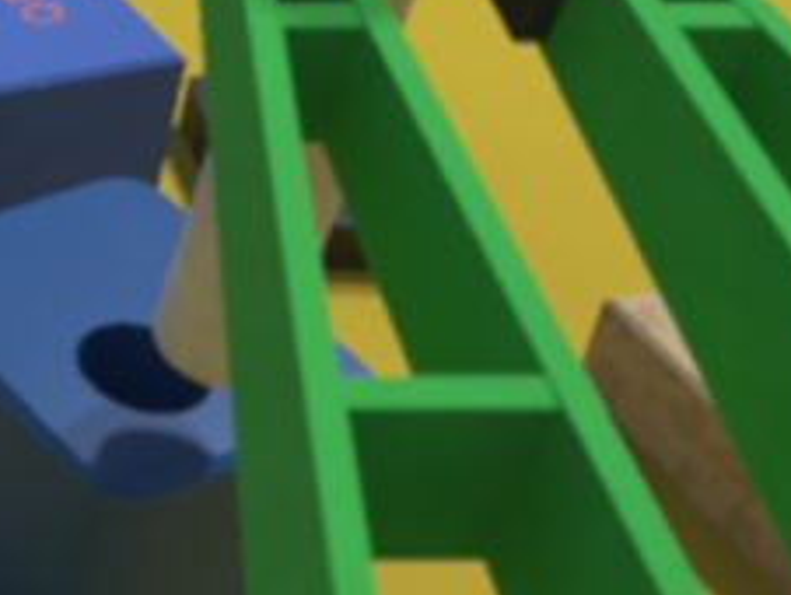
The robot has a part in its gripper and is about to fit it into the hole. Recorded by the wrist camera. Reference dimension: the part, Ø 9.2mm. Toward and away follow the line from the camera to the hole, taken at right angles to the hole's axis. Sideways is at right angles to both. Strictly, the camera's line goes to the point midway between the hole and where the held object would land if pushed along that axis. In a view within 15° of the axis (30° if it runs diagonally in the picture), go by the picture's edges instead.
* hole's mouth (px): [143, 367]
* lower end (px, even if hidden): [215, 342]
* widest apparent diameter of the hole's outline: 141 px
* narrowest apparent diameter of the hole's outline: 85 px
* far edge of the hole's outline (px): [153, 327]
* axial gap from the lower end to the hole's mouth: 8 mm
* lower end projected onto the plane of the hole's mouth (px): [196, 417]
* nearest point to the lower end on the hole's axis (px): [160, 293]
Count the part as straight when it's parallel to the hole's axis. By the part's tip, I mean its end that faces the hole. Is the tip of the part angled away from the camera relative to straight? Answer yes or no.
yes
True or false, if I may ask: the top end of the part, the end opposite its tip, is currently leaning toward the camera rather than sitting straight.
True
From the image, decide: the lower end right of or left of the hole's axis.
right
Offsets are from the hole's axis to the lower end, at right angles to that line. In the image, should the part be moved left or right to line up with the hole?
Left
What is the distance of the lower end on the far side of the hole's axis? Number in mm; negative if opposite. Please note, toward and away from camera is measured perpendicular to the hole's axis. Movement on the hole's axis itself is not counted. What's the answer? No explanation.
-4
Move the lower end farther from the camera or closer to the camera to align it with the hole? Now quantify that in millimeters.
farther, 4 mm
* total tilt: 10°
